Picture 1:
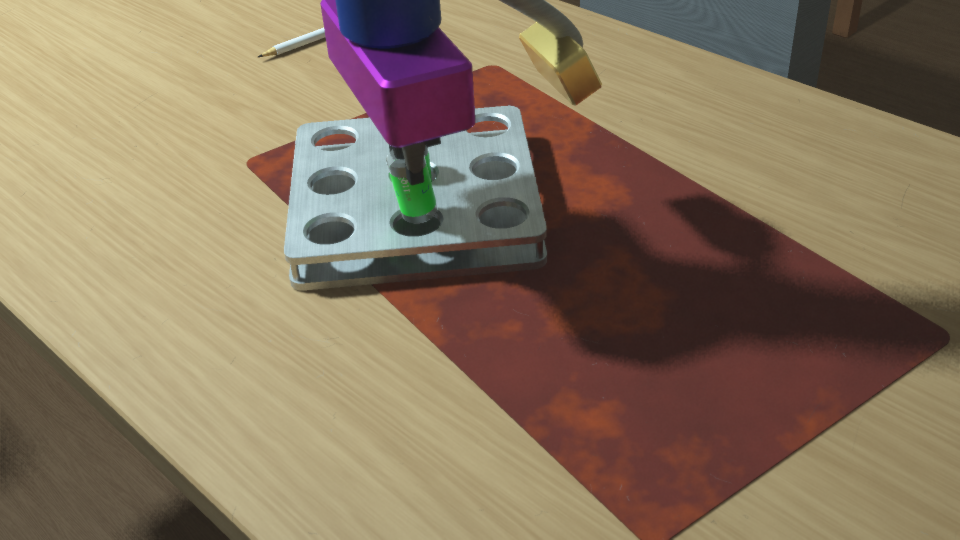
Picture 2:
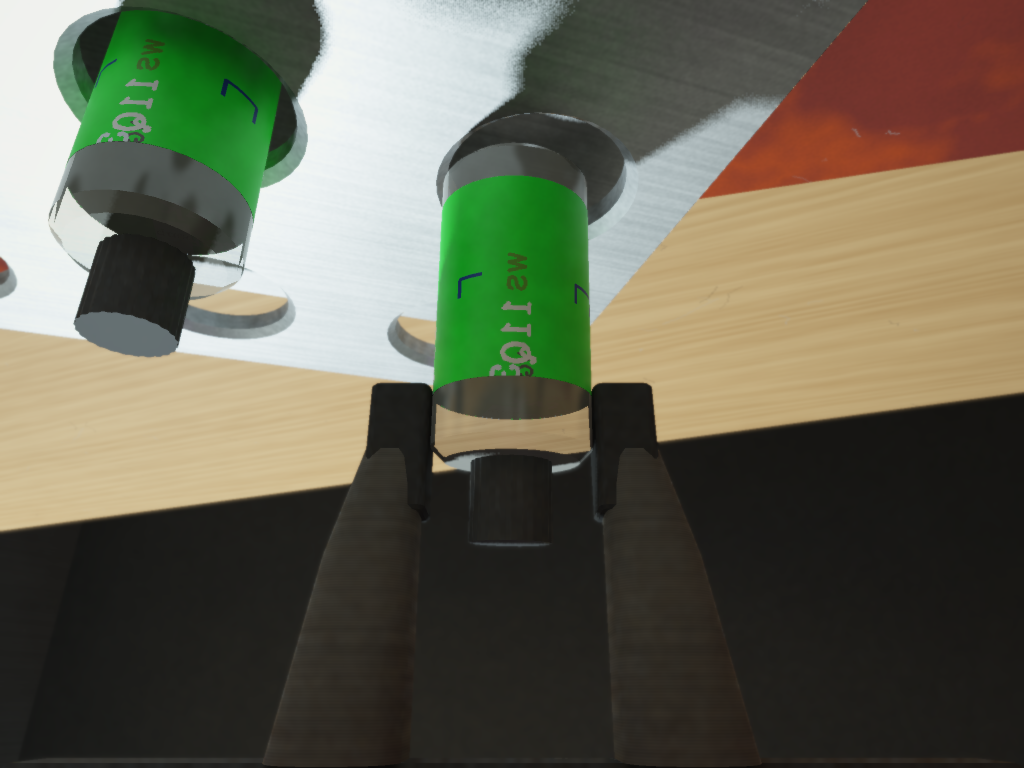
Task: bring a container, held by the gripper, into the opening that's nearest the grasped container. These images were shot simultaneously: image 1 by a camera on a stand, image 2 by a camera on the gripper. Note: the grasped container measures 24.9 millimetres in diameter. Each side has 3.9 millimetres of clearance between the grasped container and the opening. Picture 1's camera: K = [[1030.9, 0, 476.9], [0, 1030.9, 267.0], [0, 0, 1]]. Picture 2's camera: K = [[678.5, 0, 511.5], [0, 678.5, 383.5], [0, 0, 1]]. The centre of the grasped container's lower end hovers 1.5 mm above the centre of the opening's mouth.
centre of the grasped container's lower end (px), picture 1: (420, 213)
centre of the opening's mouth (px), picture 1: (416, 220)
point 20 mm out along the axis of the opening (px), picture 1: (413, 195)
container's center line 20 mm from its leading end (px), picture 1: (414, 190)
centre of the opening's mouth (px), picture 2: (536, 191)
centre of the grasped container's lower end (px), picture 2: (515, 180)
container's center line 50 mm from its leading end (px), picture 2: (511, 463)
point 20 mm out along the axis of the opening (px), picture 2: (538, 284)
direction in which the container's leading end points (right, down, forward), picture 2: [0.01, -0.95, 0.30]
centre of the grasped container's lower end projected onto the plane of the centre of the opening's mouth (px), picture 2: (515, 173)
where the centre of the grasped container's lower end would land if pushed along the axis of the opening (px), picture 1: (420, 215)
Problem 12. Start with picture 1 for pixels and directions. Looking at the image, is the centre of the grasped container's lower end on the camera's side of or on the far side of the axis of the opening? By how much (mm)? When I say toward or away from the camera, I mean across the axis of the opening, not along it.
far side, 5.1 mm
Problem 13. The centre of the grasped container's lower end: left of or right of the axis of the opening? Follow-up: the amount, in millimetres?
right, 3.2 mm
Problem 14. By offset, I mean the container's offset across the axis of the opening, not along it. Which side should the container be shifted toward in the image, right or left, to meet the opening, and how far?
Left, 3.2 mm
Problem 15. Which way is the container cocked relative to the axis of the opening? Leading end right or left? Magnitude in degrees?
right, 8 degrees
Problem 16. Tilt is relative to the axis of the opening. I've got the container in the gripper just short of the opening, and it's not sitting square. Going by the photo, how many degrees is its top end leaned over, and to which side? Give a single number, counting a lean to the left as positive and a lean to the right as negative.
8°
